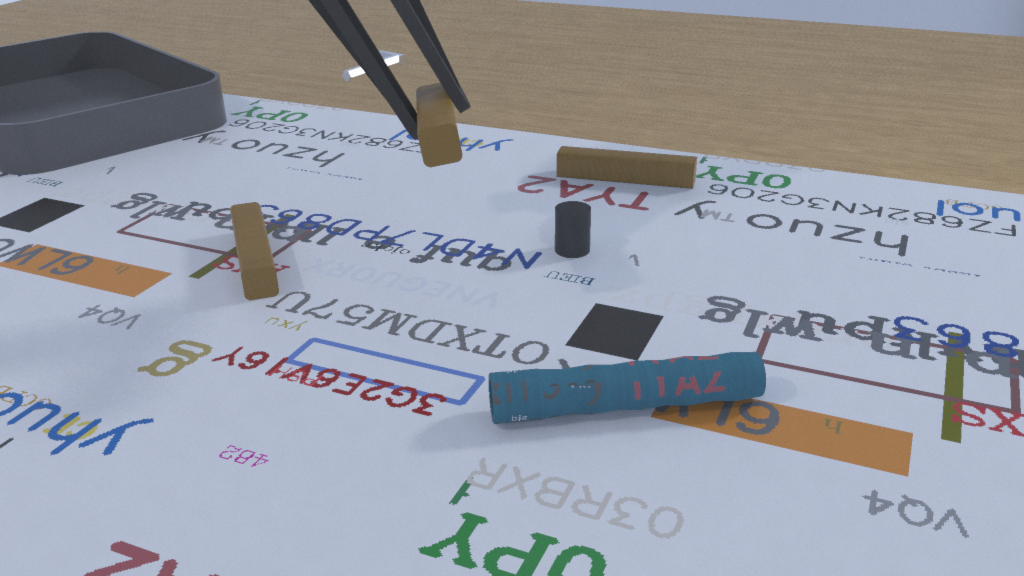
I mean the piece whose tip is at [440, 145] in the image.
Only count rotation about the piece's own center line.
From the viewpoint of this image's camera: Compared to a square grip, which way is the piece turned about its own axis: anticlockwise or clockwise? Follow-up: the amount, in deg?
Clockwise, 20°
